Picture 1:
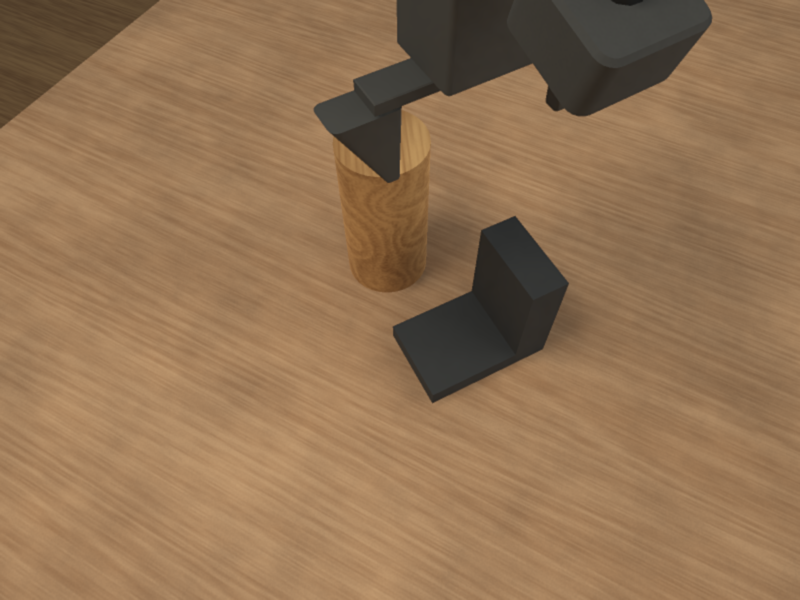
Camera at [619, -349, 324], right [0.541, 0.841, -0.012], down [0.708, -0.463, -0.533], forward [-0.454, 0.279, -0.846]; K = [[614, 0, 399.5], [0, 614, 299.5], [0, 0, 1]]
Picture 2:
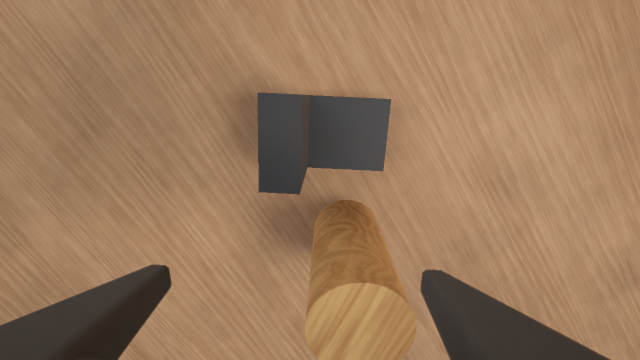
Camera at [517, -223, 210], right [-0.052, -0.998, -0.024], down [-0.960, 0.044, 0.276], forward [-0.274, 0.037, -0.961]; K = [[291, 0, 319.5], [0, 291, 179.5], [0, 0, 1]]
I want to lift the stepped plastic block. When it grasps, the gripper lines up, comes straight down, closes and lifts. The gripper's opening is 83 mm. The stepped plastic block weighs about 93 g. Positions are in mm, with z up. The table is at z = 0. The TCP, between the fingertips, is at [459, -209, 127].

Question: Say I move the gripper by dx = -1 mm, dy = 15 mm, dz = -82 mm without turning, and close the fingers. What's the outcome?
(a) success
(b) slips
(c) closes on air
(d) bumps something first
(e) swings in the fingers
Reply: c

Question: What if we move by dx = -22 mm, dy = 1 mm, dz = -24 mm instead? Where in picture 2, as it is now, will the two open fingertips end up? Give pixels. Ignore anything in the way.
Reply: [206, 287] and [400, 291]

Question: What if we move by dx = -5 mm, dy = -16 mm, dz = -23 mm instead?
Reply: [240, 253] and [442, 256]

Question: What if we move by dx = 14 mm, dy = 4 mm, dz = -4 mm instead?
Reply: [157, 231] and [407, 235]

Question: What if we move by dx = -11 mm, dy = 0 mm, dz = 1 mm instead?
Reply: [175, 305] and [420, 310]

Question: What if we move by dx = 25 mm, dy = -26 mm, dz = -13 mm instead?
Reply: [248, 190] and [489, 193]

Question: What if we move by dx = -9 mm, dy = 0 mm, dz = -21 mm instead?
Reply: [201, 265] and [404, 269]
